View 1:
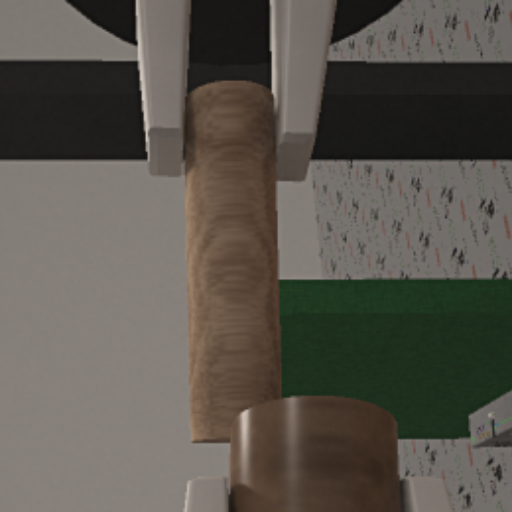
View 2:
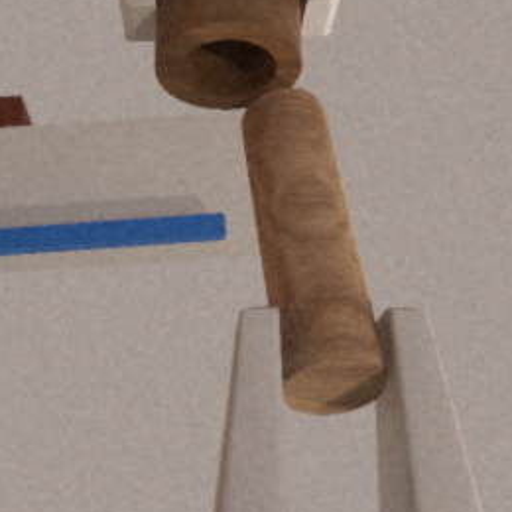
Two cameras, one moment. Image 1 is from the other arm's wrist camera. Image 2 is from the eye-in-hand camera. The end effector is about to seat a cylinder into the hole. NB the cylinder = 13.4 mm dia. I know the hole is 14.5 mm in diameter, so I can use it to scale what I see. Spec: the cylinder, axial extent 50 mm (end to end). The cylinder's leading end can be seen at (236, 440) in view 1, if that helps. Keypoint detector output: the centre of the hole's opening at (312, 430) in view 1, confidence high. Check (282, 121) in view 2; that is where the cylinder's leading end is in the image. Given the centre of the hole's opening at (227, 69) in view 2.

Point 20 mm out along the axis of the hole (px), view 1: (310, 299)
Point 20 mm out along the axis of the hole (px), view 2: (229, 192)

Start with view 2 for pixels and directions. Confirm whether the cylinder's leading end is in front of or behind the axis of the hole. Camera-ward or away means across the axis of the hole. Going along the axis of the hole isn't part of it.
Behind

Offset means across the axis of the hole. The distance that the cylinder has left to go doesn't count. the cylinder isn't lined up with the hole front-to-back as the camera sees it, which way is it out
back, away from the camera
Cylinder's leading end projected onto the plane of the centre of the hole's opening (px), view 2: (282, 109)
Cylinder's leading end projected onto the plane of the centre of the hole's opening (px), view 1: (236, 455)

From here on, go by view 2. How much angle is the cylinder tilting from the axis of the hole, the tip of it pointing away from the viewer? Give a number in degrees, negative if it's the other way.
18

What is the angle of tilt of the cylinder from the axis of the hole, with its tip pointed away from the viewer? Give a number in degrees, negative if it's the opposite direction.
18

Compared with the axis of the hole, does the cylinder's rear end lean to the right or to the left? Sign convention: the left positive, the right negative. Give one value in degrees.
-6

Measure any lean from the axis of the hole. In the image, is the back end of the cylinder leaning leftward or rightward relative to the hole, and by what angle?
Rightward, 6°

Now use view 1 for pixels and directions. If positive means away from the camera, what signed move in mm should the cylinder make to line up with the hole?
-9.4 mm

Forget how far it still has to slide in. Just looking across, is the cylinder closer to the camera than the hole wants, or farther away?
farther away
